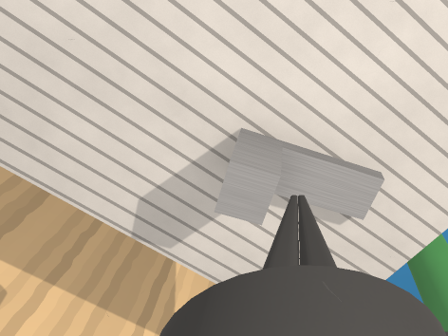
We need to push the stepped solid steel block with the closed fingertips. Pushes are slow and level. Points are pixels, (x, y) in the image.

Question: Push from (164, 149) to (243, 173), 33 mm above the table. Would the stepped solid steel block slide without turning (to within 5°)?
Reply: Yes
